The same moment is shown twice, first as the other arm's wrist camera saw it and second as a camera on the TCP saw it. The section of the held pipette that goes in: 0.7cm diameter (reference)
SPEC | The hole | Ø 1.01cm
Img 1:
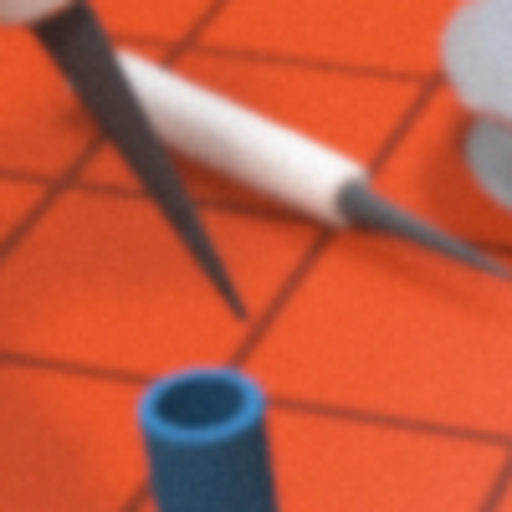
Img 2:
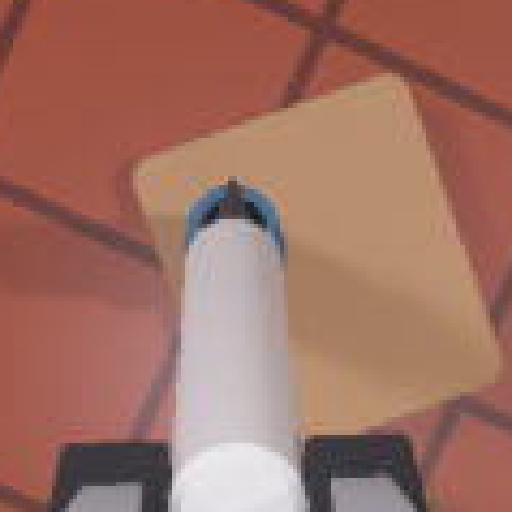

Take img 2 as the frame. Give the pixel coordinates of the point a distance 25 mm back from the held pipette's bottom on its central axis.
(233, 228)

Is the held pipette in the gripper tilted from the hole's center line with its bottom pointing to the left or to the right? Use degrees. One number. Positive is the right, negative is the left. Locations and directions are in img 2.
-1

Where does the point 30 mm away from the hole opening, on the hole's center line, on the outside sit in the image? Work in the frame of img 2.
(231, 211)

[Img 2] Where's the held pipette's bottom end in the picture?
(232, 182)

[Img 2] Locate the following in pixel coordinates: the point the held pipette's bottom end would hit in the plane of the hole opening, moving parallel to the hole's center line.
(233, 189)

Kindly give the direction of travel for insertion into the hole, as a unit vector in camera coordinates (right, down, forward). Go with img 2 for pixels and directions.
[-0.07, -0.09, 0.99]

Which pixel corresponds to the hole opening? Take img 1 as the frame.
(200, 402)

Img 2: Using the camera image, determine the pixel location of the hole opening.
(233, 230)

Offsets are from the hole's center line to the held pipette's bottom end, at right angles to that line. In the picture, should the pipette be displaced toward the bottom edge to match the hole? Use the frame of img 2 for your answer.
Yes

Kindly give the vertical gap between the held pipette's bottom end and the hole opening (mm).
10.1

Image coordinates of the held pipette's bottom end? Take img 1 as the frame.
(244, 319)

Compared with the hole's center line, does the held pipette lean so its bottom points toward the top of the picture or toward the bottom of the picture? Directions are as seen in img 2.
up

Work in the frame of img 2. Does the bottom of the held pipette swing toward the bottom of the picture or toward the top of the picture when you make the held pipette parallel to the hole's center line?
down

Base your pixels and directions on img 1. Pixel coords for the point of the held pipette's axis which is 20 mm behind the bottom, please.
(155, 172)

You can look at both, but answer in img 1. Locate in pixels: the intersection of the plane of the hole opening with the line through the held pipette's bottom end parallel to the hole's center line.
(256, 396)

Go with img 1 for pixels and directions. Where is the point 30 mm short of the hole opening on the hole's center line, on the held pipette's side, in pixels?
(161, 161)
